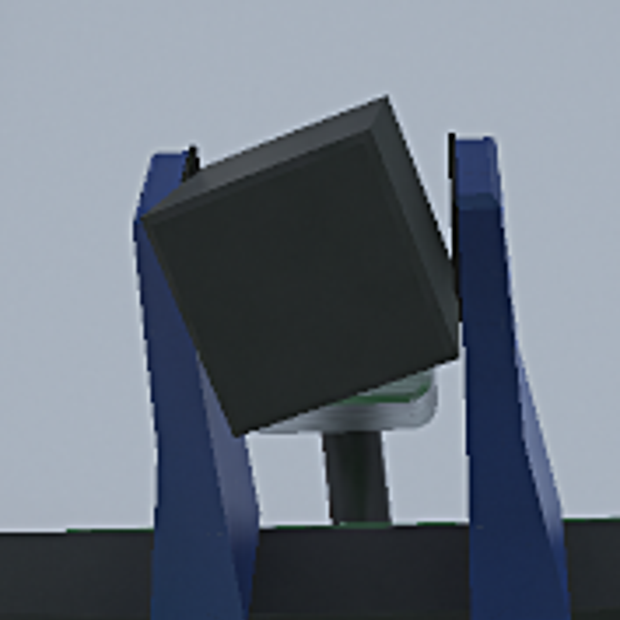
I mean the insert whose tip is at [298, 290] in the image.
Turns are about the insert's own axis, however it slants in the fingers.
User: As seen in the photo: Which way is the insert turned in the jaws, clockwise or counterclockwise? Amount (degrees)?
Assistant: counterclockwise, 18 degrees
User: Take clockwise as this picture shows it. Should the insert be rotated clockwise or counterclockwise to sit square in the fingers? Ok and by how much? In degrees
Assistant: clockwise, 18 degrees
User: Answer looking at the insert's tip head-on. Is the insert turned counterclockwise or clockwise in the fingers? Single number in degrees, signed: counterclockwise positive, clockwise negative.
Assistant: 18
